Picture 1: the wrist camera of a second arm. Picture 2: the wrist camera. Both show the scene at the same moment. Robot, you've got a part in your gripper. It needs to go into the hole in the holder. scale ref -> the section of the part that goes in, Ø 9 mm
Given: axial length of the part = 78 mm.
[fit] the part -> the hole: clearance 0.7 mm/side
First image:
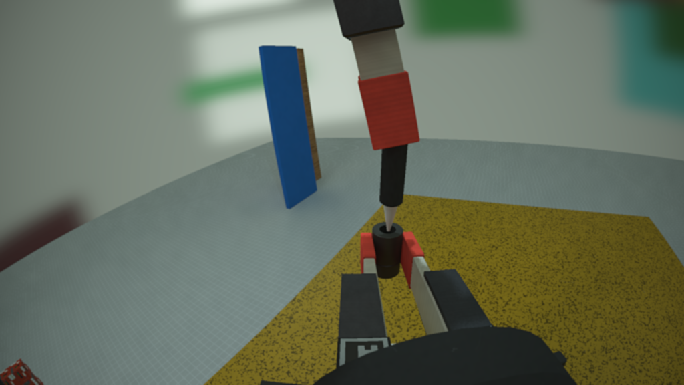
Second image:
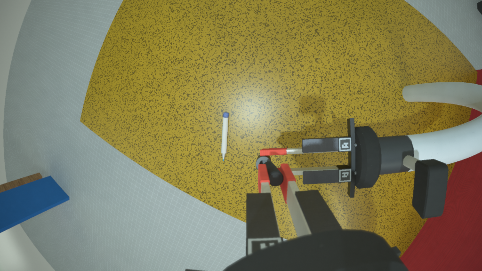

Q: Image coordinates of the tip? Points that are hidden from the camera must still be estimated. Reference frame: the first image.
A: x=388, y=230
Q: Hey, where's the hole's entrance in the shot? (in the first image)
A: x=387, y=229
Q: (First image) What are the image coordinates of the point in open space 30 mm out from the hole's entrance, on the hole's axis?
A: x=389, y=183
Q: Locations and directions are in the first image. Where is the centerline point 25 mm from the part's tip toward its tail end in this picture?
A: x=391, y=194
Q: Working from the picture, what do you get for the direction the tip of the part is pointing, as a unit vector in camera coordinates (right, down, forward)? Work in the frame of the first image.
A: [0.01, 0.89, 0.47]
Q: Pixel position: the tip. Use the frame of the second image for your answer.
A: x=266, y=164
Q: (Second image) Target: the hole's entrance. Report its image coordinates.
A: x=263, y=164
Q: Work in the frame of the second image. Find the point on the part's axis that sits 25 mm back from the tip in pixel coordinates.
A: x=269, y=167
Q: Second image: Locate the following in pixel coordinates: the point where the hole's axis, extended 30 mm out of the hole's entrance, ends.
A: x=263, y=169
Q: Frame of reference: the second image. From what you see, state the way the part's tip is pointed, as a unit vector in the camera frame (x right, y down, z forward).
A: [0.02, 0.01, 1.00]
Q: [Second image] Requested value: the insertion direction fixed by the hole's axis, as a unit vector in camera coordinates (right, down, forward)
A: [0.12, -0.01, 0.99]
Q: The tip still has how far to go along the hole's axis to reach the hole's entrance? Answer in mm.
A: 1.5 mm
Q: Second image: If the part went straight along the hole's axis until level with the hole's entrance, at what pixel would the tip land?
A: x=266, y=164
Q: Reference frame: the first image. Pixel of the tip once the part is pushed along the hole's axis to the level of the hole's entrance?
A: x=388, y=232
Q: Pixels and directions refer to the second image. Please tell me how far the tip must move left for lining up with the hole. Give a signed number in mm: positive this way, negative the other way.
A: +3.9
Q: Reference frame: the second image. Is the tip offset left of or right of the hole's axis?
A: Right
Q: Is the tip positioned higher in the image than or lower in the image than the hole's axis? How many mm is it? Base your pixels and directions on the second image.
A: 0.2 mm higher
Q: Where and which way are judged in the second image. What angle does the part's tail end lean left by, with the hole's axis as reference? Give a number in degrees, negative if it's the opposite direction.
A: -6
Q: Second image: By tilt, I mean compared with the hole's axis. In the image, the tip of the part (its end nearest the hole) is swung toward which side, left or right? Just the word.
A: left
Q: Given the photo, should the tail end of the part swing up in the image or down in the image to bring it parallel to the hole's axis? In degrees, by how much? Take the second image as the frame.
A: 1° down
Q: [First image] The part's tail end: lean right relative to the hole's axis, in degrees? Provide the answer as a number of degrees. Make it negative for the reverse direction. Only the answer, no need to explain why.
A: +2
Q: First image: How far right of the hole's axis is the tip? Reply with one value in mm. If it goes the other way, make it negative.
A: +0.6
